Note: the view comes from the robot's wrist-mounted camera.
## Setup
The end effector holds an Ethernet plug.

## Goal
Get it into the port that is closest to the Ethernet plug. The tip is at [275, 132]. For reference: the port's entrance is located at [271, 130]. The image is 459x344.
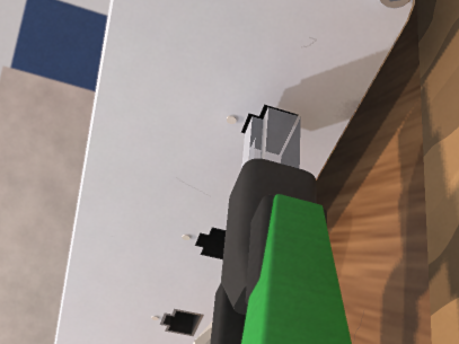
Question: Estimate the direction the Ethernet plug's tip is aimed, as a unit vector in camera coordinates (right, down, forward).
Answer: [0.00, -0.81, 0.58]
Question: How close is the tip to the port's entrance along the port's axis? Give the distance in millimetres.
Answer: 4.5 mm
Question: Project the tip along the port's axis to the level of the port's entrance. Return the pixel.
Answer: [275, 116]
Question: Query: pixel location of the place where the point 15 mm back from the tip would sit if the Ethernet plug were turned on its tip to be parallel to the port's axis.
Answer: [272, 188]
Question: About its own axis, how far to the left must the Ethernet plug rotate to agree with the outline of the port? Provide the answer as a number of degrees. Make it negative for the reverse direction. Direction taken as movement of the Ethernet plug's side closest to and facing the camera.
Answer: 0
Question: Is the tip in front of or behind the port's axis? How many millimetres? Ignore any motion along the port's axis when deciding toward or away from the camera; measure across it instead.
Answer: in front, 3.9 mm
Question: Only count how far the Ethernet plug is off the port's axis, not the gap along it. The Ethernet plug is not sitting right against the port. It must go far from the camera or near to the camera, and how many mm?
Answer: Far from the camera, by 3.9 mm.
